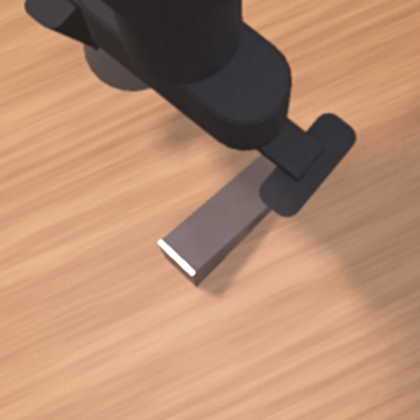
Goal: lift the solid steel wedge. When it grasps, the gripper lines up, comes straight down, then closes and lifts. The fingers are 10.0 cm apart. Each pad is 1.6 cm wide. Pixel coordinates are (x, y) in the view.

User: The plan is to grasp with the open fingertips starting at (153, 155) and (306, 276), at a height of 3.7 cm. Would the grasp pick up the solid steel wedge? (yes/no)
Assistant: no
